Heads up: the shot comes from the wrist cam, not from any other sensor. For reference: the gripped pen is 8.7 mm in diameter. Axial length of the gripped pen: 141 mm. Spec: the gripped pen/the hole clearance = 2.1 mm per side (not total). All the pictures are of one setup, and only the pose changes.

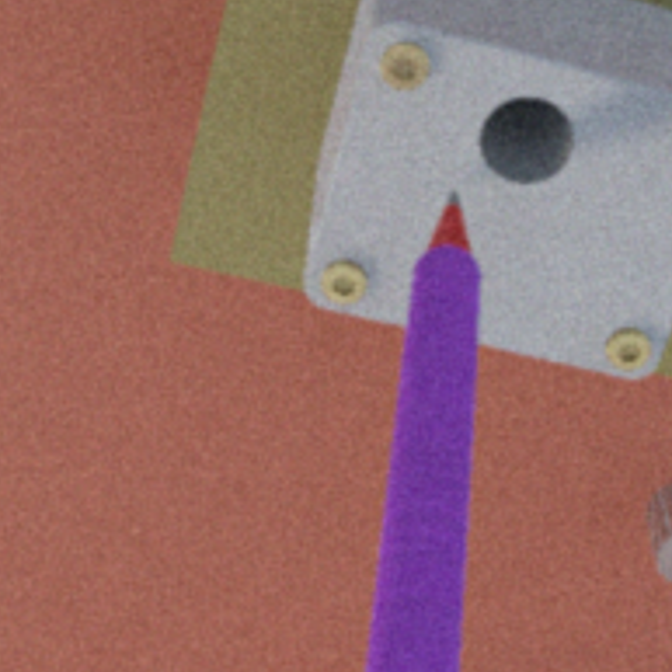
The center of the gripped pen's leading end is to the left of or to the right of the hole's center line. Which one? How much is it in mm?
Left, 11 mm

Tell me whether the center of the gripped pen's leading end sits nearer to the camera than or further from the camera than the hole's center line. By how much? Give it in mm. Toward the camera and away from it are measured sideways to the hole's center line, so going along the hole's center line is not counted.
Further, 5 mm

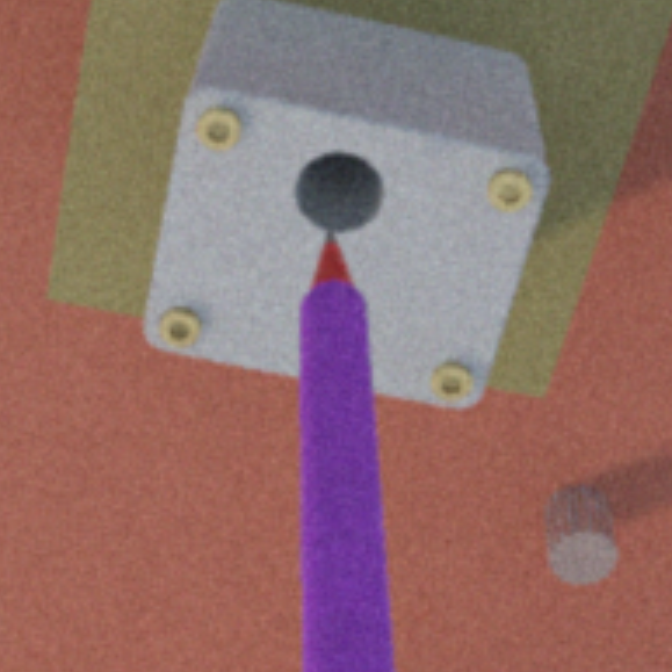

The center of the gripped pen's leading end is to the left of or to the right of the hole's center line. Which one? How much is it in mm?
Left, 1 mm

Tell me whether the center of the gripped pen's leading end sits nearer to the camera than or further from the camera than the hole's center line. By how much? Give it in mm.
Further, 1 mm

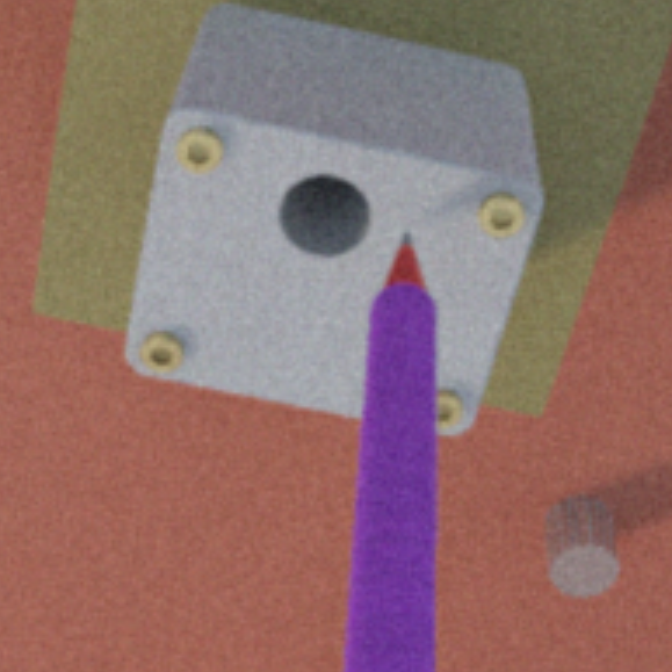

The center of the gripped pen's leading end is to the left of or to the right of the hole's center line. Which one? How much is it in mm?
Right, 12 mm

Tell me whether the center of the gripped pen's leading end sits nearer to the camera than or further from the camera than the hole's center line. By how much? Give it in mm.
Further, 1 mm

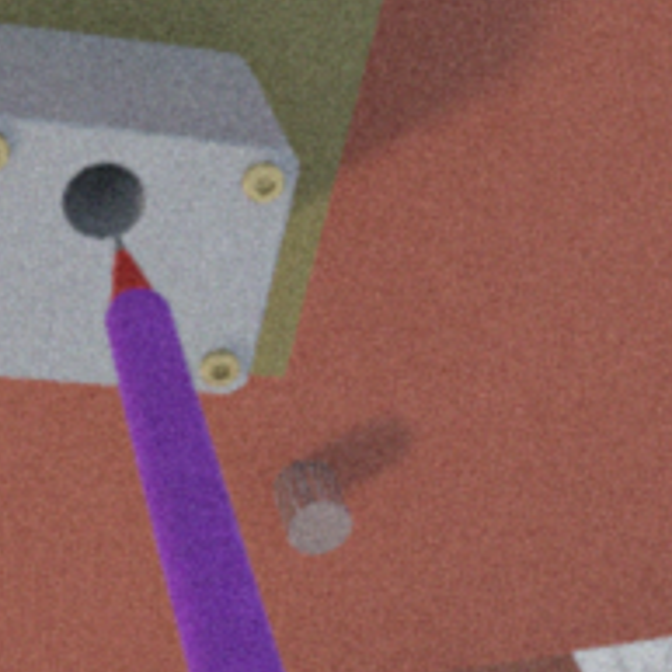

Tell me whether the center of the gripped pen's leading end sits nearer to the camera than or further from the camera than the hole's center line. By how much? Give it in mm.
Nearer, 5 mm

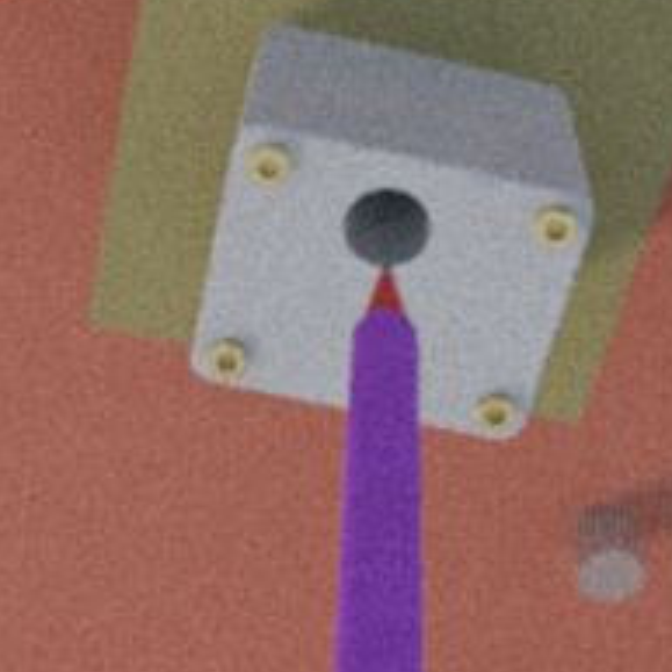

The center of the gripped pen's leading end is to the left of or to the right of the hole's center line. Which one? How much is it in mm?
0 mm

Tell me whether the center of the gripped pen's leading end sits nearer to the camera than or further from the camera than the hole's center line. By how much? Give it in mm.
0 mm

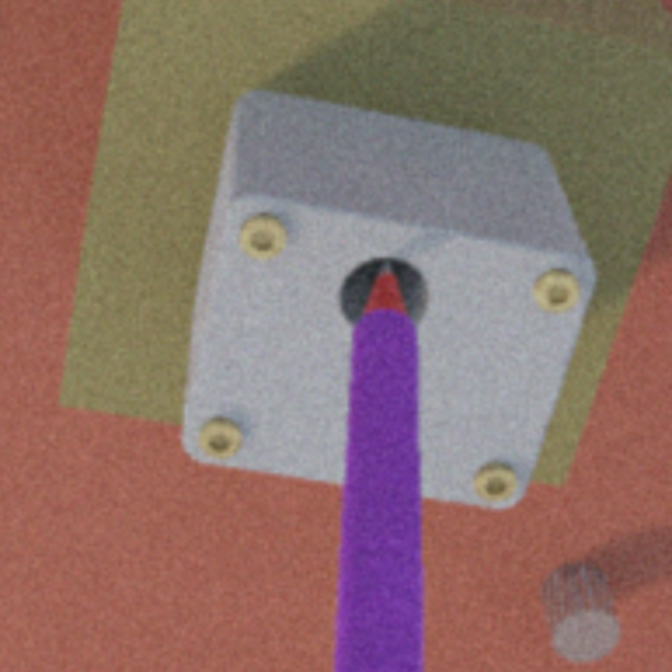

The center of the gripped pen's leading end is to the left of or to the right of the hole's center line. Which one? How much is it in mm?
Right, 1 mm

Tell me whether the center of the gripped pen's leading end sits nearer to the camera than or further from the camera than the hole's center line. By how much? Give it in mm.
Nearer, 5 mm

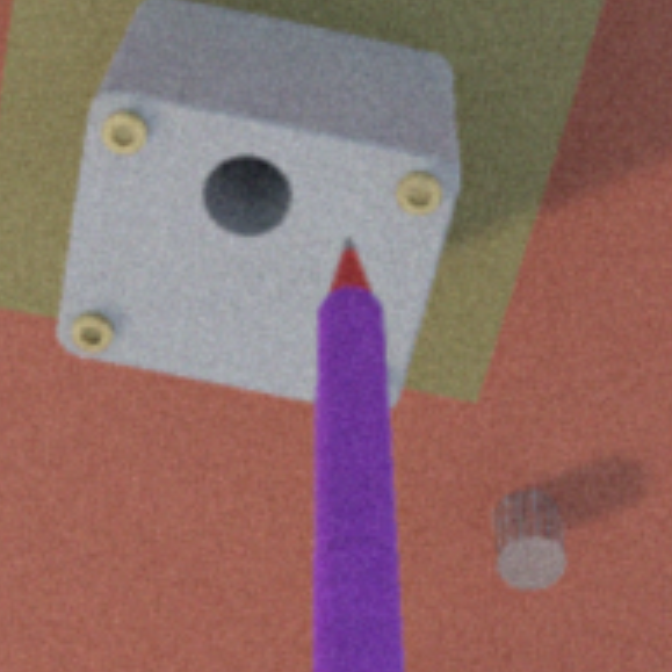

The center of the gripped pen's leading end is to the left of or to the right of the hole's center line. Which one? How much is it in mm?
Right, 15 mm

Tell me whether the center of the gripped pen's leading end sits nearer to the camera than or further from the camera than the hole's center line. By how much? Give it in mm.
Further, 1 mm

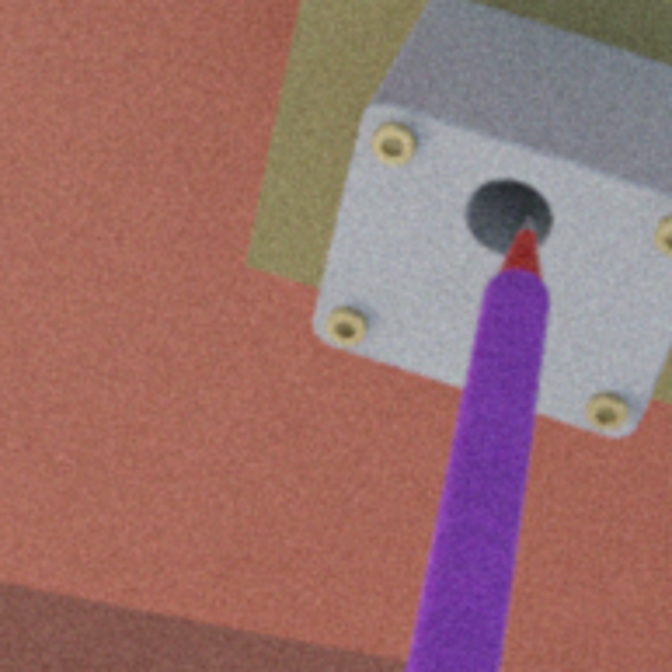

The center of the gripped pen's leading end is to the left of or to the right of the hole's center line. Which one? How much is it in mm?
Right, 3 mm

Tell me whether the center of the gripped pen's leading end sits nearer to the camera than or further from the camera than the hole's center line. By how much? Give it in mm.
Nearer, 7 mm
